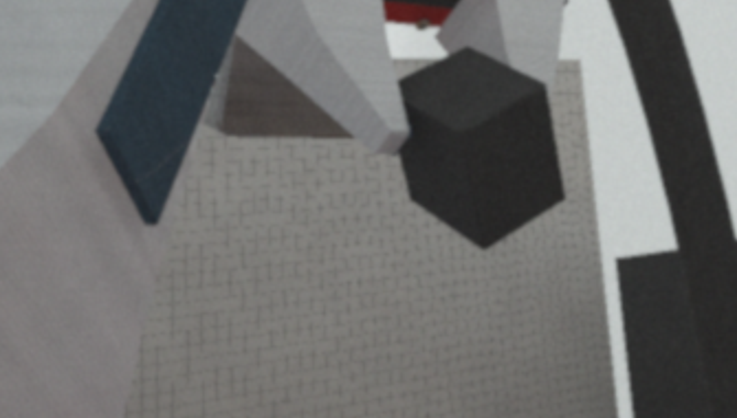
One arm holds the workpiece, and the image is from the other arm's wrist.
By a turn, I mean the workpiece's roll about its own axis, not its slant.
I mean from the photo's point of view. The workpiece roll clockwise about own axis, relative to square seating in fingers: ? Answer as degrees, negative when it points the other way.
-28

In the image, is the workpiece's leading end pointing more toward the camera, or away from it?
Toward

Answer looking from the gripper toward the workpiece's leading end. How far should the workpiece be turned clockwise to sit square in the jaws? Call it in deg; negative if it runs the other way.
-28

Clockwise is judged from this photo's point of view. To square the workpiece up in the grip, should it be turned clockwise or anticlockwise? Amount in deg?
Clockwise, 28°
